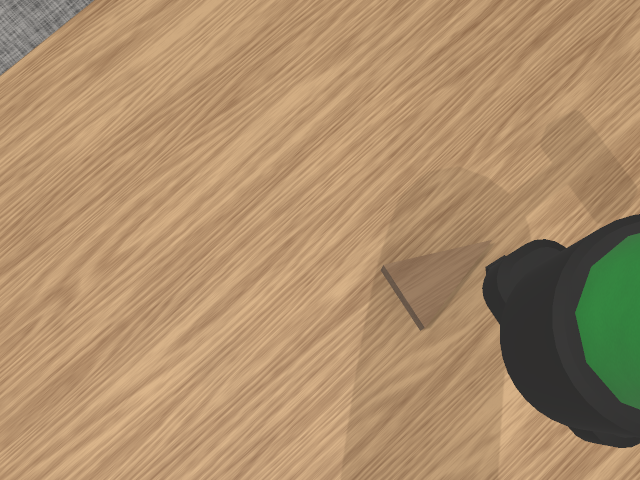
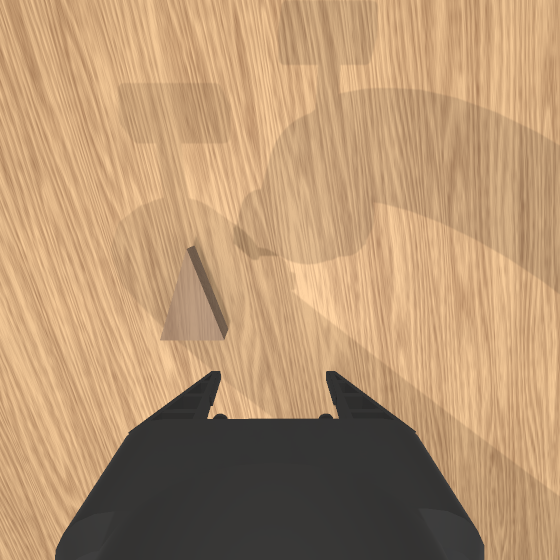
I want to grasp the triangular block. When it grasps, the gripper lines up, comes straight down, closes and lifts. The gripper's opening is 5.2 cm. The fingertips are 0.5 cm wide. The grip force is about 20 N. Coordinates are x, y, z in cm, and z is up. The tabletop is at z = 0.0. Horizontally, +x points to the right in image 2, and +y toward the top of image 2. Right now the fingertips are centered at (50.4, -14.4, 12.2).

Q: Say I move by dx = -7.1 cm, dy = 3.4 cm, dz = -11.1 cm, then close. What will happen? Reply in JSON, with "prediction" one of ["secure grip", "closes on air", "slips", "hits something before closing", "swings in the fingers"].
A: {"prediction": "secure grip"}

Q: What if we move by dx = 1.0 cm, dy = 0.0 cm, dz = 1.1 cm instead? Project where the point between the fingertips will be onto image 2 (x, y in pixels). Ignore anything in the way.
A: (294, 387)

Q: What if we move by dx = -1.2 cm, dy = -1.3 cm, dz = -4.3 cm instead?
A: (254, 359)

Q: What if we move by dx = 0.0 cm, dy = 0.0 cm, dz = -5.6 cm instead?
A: (273, 332)

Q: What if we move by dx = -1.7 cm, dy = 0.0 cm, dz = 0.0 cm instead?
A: (239, 375)

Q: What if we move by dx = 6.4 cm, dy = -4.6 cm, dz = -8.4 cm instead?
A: (355, 373)

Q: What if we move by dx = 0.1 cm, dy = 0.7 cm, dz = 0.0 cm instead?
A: (275, 361)

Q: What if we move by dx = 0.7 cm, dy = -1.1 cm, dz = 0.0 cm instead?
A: (287, 395)

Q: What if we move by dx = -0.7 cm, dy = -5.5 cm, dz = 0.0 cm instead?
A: (261, 469)
